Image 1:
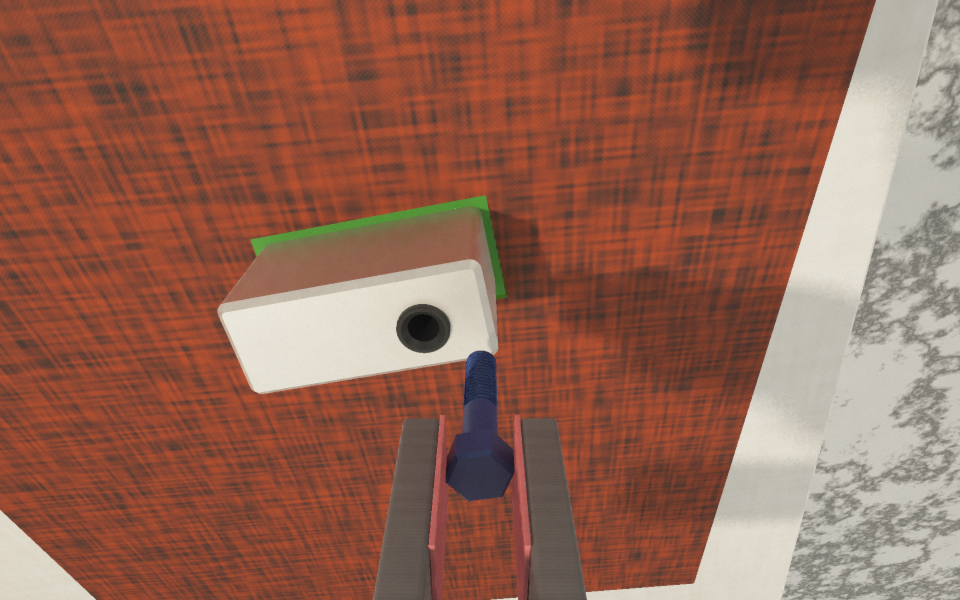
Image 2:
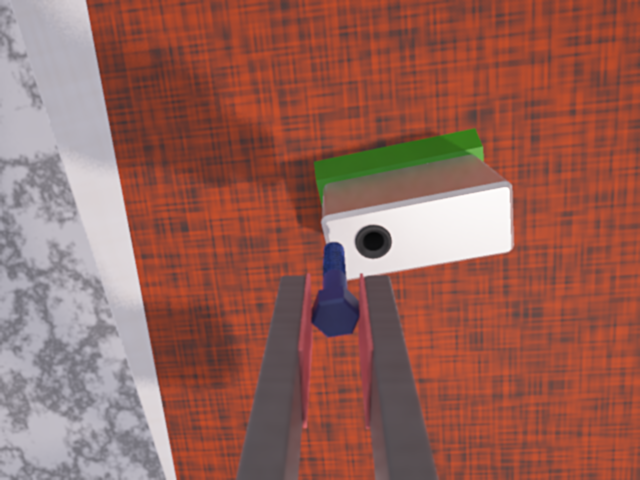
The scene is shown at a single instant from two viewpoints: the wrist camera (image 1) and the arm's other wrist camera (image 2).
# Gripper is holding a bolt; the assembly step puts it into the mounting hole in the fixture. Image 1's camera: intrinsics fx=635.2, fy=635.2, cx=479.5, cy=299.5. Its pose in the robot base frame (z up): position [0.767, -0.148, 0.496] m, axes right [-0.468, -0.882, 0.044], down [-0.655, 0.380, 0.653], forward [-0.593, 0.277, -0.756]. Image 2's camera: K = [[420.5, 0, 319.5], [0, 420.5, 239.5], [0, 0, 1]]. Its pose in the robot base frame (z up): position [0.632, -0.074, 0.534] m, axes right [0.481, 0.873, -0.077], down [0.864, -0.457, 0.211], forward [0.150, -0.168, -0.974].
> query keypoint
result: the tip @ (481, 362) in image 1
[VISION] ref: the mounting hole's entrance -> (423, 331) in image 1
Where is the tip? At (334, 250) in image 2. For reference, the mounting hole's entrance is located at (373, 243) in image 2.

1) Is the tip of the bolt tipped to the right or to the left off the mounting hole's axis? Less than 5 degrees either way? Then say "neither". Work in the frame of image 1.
neither

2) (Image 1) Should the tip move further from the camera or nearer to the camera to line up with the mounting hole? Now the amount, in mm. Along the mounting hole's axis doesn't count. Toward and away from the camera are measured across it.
nearer, 1 mm

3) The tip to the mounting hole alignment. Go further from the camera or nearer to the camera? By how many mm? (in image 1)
nearer, 1 mm

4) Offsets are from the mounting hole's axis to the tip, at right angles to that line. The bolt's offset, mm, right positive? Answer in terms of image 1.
16 mm

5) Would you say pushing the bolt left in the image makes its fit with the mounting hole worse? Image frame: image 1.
No

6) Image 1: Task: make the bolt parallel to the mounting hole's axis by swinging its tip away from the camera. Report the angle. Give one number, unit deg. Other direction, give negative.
-1
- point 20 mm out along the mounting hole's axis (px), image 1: (416, 373)
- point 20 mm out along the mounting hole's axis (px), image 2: (378, 268)
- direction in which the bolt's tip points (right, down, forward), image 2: [0.02, -0.44, 0.90]
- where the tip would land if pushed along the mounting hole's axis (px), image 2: (334, 237)
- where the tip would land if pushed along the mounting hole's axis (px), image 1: (480, 339)
